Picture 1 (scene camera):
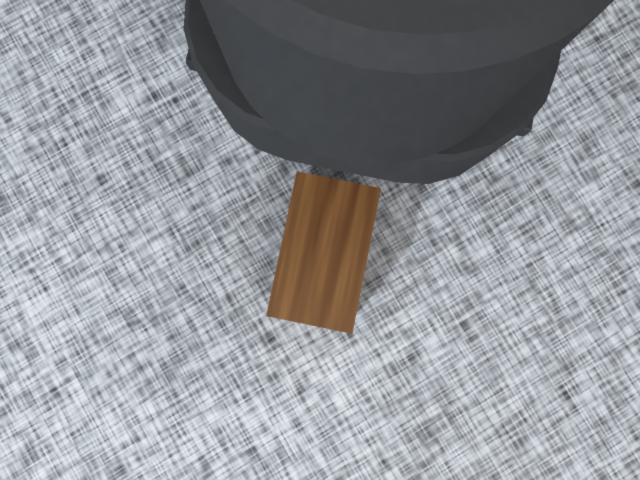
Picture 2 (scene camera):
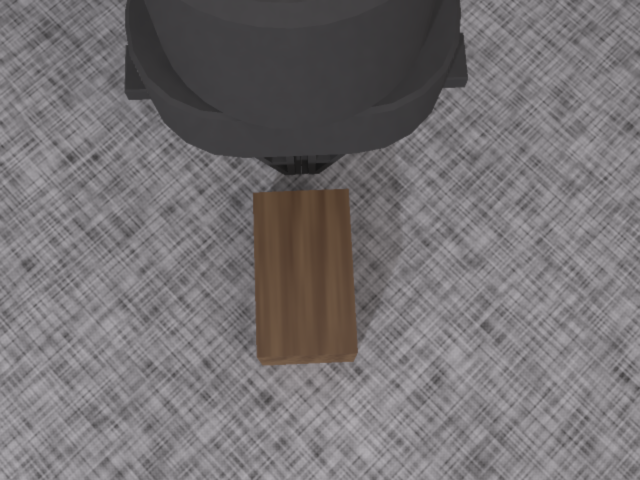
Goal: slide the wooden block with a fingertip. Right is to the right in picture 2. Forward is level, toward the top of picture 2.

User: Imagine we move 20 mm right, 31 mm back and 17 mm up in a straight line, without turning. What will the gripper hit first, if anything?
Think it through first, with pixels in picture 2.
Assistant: Path of the gripper's tip: (301, 167) to (357, 233)
Height above the table: 4 mm to 21 mm
After 17 mm, a finger hits the wooden block at (296, 191).
Answer: The wooden block
